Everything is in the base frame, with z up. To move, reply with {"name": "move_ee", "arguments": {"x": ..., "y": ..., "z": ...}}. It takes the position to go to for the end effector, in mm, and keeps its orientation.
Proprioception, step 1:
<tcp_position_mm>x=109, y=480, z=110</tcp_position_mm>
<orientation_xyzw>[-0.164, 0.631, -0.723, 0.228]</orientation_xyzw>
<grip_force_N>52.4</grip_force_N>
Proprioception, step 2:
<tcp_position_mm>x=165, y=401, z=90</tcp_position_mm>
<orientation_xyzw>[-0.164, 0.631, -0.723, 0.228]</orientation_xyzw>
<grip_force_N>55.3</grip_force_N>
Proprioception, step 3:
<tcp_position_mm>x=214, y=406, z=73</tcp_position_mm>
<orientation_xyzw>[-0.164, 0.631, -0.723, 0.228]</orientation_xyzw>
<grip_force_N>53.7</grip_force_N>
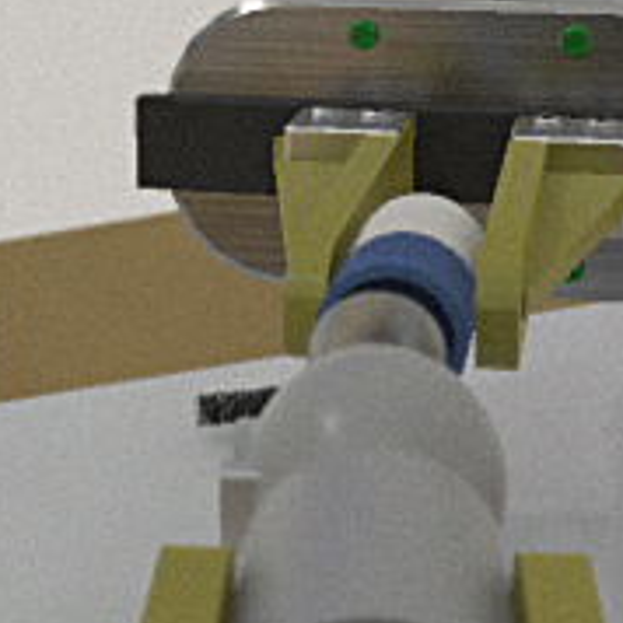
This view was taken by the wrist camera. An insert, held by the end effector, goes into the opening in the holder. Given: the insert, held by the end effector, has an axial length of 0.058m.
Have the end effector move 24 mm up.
{"name": "move_ee", "arguments": {"x": 214, "y": 406, "z": 97}}
